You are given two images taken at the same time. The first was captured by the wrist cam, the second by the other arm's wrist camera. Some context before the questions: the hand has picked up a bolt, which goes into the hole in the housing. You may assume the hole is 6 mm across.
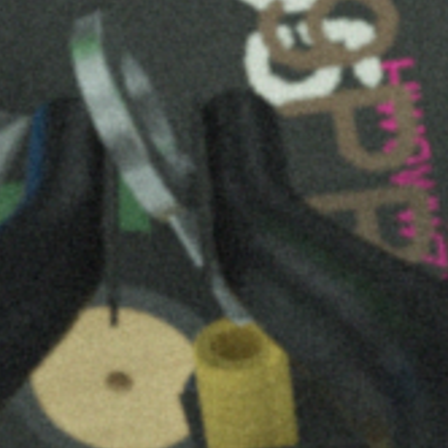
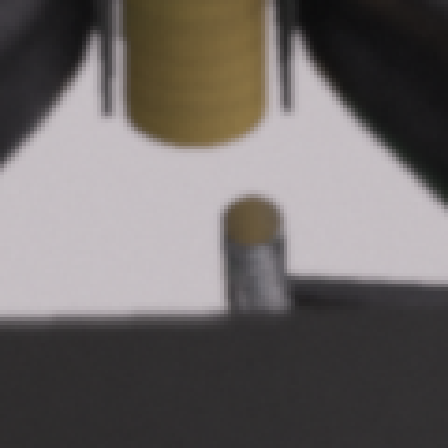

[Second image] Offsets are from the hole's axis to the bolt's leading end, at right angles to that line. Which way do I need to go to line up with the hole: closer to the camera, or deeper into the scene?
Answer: Deeper into the scene.
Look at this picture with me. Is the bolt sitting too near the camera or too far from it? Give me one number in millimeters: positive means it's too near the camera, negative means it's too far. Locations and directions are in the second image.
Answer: +2.3 mm
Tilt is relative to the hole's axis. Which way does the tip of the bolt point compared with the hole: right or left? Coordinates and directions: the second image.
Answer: Left
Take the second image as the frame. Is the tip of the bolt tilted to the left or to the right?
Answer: The tip is tilted to the left.
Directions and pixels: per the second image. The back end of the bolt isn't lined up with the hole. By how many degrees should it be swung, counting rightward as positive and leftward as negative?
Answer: -2°
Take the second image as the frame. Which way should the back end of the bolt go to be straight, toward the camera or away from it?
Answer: Toward the camera, by 18°.
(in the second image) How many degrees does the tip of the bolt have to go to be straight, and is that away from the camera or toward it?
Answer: 18°, away from the camera
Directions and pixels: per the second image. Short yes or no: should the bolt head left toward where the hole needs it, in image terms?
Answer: Yes
